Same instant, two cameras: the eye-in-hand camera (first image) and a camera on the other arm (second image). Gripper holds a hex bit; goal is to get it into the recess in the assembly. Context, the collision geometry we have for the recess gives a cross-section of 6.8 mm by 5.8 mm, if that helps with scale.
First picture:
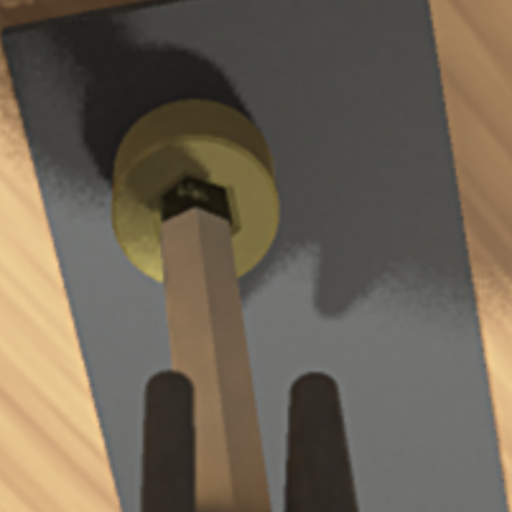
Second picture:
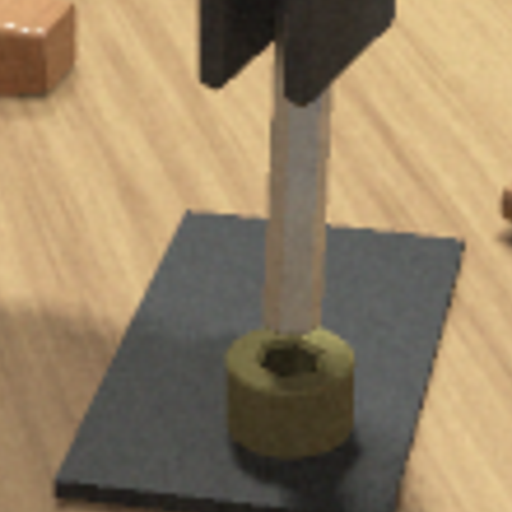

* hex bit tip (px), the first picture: (194, 234)
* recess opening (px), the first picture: (195, 214)
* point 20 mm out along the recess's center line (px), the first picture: (197, 328)
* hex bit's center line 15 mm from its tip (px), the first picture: (210, 366)
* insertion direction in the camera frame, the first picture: [-0.03, -0.38, 0.93]
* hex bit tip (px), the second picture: (291, 328)
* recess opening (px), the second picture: (290, 356)
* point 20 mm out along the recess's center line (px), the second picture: (291, 194)
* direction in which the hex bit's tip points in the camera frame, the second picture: [-0.04, 0.88, 0.47]
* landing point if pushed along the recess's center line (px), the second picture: (291, 356)
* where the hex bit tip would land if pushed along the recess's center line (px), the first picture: (193, 216)

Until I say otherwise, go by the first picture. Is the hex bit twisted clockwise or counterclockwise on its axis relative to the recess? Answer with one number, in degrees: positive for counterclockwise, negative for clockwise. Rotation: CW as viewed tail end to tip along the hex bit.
-13

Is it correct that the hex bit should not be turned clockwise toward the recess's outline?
Yes

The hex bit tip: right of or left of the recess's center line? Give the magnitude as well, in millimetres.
0.1 mm left

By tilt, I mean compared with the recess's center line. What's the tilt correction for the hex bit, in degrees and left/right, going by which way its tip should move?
4° right

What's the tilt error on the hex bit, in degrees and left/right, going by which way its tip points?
4° left

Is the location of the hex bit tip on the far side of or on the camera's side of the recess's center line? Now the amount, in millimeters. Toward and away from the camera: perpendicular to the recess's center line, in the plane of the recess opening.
0.1 mm to the far side

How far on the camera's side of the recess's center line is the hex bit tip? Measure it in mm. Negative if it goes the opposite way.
-0.1

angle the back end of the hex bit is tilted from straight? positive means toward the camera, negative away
-16°

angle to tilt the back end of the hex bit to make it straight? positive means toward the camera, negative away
+16°
